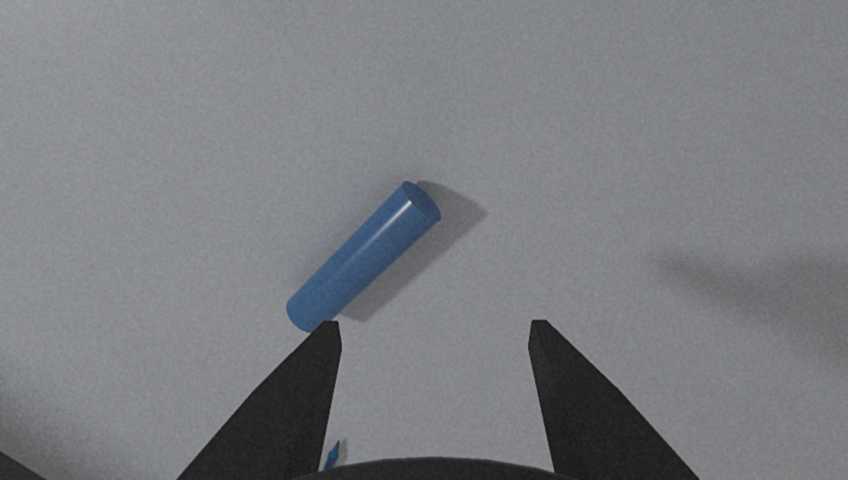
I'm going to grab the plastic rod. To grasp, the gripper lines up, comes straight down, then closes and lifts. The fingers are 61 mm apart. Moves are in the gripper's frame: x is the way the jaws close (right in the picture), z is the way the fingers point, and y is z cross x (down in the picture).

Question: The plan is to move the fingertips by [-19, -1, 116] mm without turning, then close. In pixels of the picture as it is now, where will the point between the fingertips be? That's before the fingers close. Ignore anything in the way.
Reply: [398, 183]

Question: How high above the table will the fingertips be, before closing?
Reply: 14 mm

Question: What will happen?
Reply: A finger catches its edge, and pushes it aside.
